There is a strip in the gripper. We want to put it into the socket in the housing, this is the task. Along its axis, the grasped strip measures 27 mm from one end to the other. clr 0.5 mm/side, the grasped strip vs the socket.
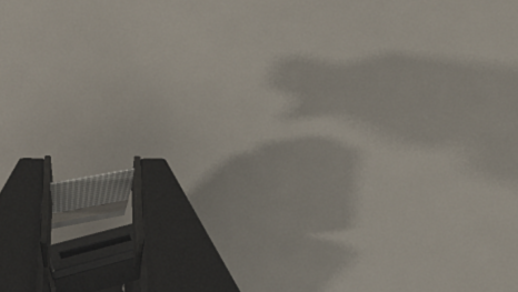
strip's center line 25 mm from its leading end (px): (93, 179)

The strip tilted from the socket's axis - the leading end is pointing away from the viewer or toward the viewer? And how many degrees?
away, 7°

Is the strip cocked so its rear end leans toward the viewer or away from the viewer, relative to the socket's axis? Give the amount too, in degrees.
toward, 7°
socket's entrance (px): (95, 245)
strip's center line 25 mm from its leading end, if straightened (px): (89, 167)
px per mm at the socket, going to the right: 3.7

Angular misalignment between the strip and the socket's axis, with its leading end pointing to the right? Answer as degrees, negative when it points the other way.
-2

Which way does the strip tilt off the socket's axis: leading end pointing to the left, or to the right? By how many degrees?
left, 2°
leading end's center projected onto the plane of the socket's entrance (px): (87, 241)
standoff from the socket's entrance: 12.2 mm

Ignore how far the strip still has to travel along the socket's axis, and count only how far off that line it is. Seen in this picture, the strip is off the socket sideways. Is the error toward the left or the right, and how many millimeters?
Toward the left, 2.4 mm

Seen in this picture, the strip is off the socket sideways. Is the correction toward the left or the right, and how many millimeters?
Toward the right, 2.4 mm

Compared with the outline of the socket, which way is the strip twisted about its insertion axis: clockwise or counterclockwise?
It's twisted clockwise.

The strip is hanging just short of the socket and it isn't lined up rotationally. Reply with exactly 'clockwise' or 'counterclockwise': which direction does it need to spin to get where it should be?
counterclockwise
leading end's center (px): (87, 220)

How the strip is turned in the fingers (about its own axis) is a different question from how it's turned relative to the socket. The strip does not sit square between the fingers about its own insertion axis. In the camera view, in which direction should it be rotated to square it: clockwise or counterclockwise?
Clockwise

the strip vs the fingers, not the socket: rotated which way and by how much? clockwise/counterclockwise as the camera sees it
counterclockwise, 13°
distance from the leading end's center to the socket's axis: 2.6 mm
